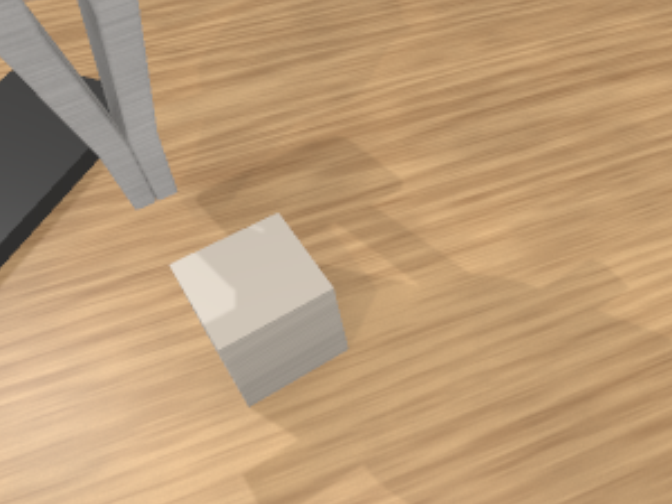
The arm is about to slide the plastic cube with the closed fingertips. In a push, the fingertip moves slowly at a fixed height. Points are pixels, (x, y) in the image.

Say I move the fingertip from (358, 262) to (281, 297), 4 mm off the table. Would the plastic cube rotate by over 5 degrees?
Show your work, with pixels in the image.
In the image, it goes mostly left.
The center of mass is at (263, 309). Projected to the push's height, it's at (273, 332).
The push's line passes above the center of mass.
Pushing left, above the center of mass, turns it counterclockwise.
Answer: Yes.
